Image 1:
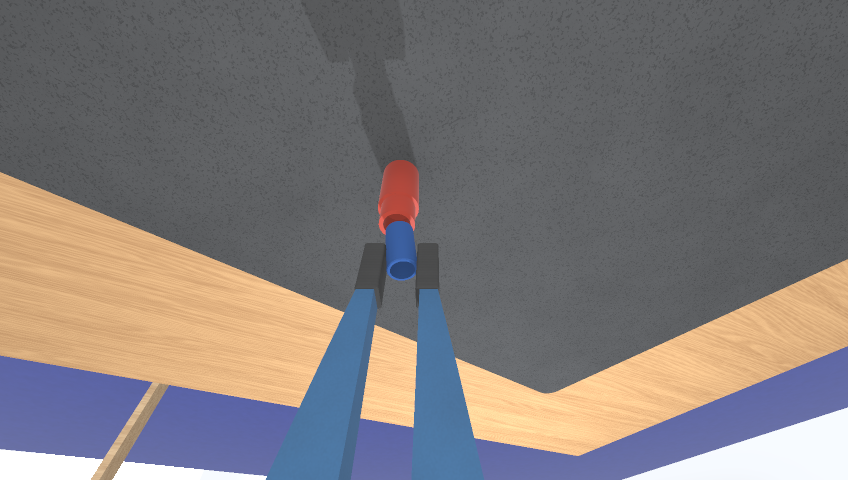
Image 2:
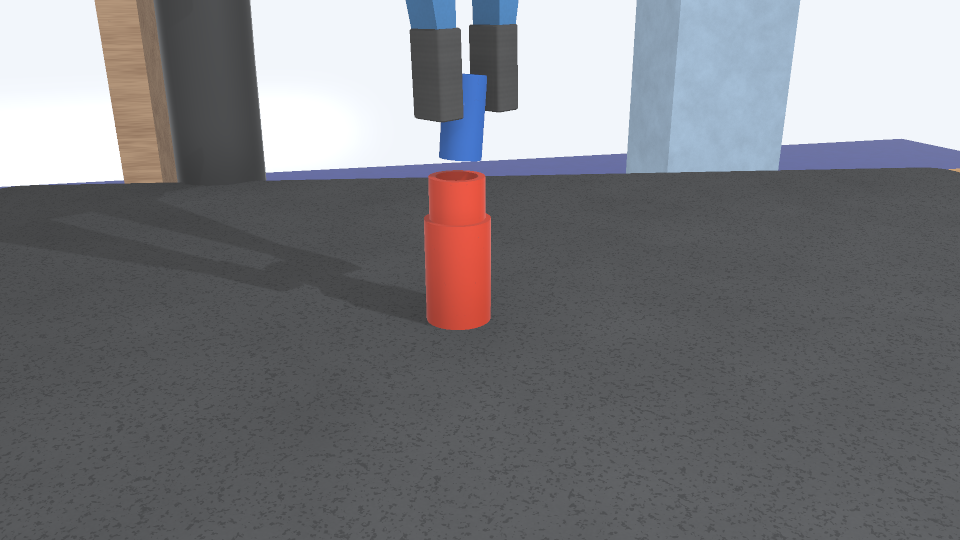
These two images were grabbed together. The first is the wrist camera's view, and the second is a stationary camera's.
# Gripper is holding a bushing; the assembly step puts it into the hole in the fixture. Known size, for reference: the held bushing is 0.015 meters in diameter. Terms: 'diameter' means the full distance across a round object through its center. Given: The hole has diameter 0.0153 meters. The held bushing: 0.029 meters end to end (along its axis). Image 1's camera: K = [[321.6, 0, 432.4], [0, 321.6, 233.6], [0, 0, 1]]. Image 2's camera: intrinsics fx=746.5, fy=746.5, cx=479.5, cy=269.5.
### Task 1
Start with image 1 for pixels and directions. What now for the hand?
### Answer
Tilt the bushing's rear end 6° to the left, pivoting on its leading end. Move the bushing 1.6 mm to the left. Then slide it straight in.

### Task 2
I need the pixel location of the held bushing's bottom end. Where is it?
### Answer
x=399, y=232

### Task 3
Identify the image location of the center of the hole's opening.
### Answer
x=396, y=224

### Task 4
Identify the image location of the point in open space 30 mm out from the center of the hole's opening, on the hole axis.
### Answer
x=393, y=263

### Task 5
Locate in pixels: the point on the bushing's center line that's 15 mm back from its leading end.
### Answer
x=400, y=250

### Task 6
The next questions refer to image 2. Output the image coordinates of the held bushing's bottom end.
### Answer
x=460, y=158

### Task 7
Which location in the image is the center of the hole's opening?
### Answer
x=456, y=176

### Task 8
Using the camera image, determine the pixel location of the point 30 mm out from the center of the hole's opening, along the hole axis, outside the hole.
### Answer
x=455, y=89

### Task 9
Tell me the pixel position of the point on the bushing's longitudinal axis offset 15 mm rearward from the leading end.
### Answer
x=462, y=115

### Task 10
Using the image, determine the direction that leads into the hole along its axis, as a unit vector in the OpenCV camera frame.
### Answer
[0.00, 0.94, 0.33]

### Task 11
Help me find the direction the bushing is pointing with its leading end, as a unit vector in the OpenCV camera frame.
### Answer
[-0.07, 0.96, 0.26]

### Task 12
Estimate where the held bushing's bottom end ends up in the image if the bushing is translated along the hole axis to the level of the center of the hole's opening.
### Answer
x=460, y=175

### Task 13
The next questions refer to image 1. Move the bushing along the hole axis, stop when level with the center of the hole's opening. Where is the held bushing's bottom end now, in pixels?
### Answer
x=399, y=225
